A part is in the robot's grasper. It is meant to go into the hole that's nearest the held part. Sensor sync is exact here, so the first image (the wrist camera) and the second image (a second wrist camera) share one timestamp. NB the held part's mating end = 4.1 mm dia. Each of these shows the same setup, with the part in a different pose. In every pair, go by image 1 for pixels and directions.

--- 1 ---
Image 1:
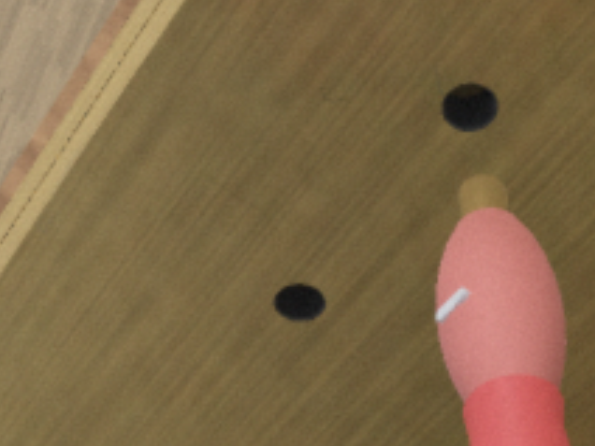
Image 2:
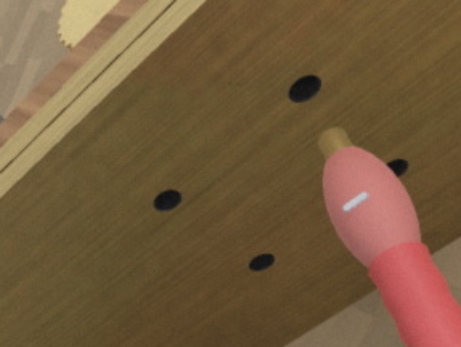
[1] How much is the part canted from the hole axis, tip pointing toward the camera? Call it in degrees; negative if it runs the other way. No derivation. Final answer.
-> 0

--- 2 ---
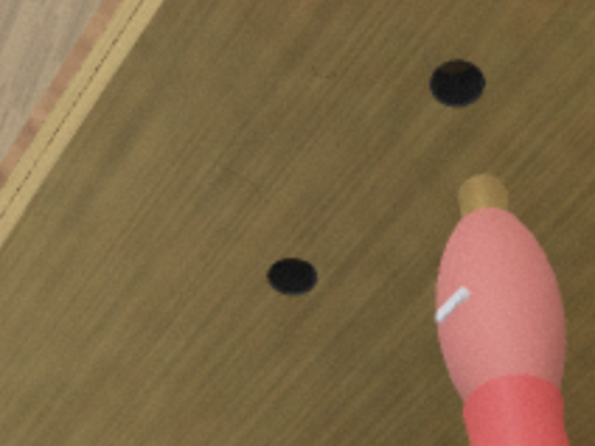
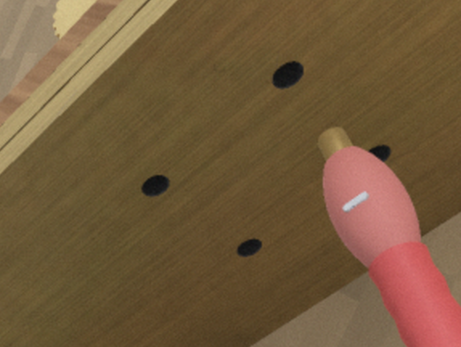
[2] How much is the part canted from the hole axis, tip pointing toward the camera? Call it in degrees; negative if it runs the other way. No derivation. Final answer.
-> 0

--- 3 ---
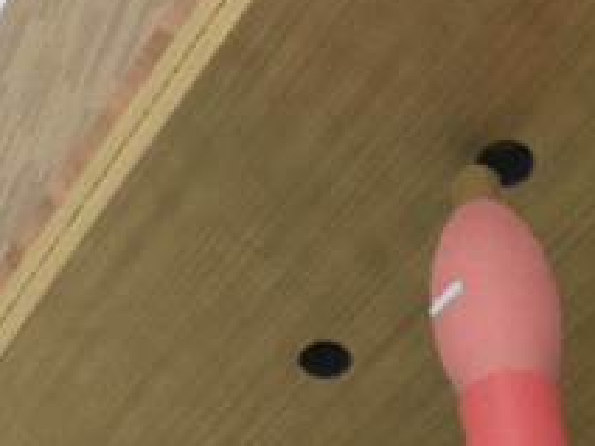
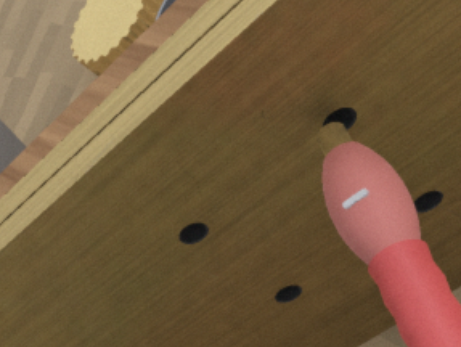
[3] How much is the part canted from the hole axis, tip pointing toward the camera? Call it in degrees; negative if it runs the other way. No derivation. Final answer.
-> 1
